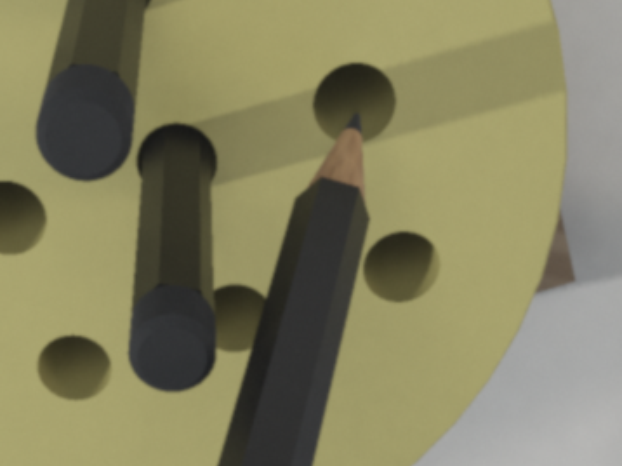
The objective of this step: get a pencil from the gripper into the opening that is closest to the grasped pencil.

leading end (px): [356, 116]
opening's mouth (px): [354, 103]
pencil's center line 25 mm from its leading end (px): [324, 239]
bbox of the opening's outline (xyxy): [313, 62, 395, 143]
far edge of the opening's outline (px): [364, 142]
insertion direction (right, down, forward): [-0.02, -0.57, 0.82]
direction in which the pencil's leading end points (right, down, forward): [0.20, -0.74, 0.64]
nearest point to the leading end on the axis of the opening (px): [359, 123]
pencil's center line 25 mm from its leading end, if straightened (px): [377, 194]
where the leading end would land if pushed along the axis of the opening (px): [351, 96]
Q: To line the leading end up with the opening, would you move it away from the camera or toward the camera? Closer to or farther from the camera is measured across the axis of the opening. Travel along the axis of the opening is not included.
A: away
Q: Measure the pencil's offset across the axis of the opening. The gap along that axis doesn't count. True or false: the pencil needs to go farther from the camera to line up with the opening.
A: True
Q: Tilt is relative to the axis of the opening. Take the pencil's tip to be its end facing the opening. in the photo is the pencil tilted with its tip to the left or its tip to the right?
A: right
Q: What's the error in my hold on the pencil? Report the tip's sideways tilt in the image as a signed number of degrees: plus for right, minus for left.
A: 17°
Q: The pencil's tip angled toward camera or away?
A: toward
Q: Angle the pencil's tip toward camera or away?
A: away
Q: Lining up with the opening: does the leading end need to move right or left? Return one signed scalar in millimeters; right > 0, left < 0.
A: 0
